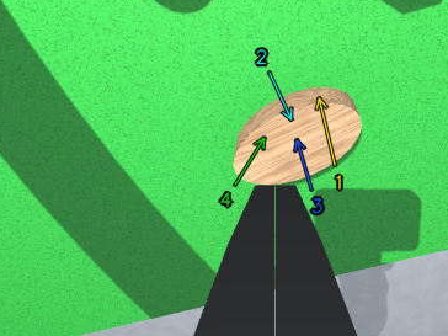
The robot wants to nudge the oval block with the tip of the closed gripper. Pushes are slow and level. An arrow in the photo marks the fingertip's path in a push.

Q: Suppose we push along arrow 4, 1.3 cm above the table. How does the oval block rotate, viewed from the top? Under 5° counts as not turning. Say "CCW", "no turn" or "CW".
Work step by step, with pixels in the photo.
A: The push goes from (234, 185) to (264, 138).
In the photo, it goes mostly up.
The center of mass is at (295, 136).
The push's line passes left of the center of mass.
Pushing up, left of the center of mass, turns it clockwise.
Answer: CW
